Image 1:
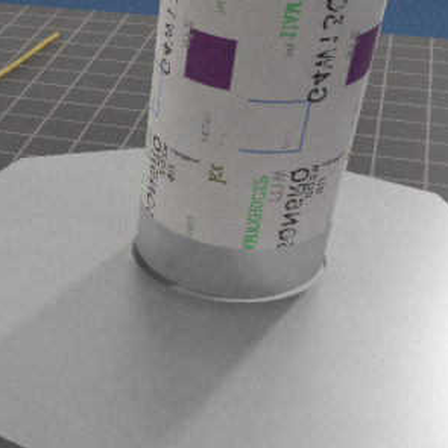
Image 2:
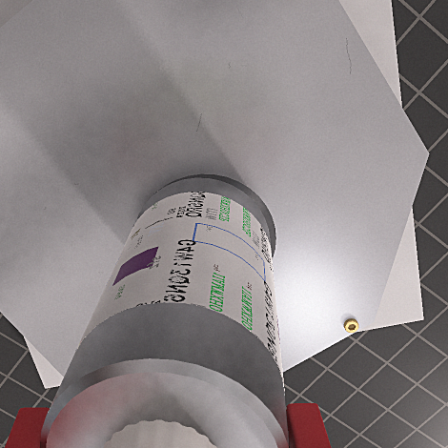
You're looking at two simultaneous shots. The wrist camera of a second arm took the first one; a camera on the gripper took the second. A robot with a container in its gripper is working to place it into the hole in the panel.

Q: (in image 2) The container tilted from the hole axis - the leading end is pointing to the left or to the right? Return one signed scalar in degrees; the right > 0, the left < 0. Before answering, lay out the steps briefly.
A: Leading end at x=201, y=240
50 mm back along its center line: x=191, y=298
If it were straight, that would be at x=199, y=299
The difference has a component of 8.0 px to the left
At about 2.8 px/mm, that's 8.0 / 2.8 = 2.9 mm
Its tail end leans asin(2.9 / 50) = 3° that way, so its leading end points to the right
Final answer: 3

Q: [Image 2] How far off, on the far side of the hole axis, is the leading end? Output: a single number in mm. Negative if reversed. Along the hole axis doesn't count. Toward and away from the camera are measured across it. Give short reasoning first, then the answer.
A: Image 2: leading end at x=201, y=240, hole at x=205, y=241
Image 1: leading end at x=227, y=249, hole at x=227, y=251
Let g be the gap along the axis, d the offset away from image 2's camera, and s the offset to the right in image 2
s ≈ -1.6 mm
In image 2 it looks -0.2 mm out along the axis: 0.42 g + 0.91 d + 0.01 s = -0.2
In image 1 it looks 0.6 mm out along the axis: 0.87 g + 0.25 d + 0.42 s = 0.6
Solving: g = 1.8 mm, d = -1.0 mm
Final answer: -1.0

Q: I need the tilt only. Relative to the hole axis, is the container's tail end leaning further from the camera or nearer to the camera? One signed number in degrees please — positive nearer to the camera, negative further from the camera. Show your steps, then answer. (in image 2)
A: If it were straight, the container would be seen about 25° from end-on
It's seen about 25° from end-on
Its tail end leans 25 - 25 = 0°
Final answer: 0
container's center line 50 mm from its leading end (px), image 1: x=252, y=106
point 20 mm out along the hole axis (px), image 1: x=234, y=196
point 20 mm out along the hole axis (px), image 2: x=204, y=261
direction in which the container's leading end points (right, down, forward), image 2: [0.08, -0.38, 0.92]
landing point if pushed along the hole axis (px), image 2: x=201, y=239
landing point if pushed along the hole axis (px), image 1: x=227, y=254

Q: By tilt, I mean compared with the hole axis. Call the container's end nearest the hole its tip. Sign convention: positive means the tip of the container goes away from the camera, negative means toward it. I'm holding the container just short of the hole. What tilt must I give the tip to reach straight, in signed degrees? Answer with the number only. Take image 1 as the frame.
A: -3

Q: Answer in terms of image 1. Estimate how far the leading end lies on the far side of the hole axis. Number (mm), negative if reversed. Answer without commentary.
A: -1.9

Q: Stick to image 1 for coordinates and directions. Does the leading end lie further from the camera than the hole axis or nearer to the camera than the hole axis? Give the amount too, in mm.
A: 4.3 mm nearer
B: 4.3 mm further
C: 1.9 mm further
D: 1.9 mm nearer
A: D
